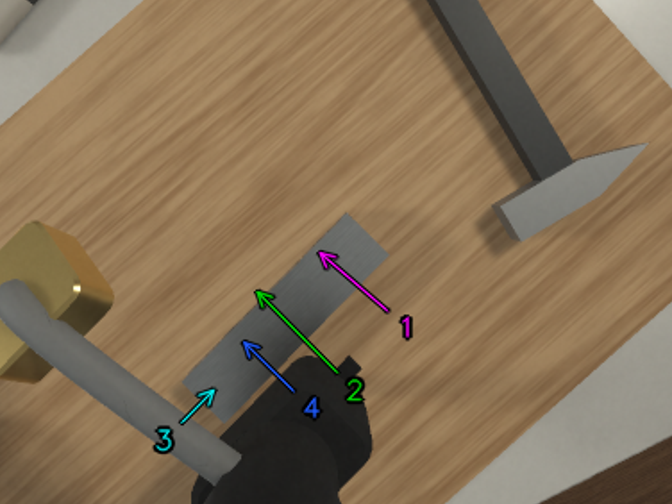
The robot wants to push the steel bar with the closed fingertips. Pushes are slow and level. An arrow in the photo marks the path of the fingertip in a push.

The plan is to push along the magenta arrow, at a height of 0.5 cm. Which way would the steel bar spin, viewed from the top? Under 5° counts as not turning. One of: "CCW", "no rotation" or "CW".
CCW
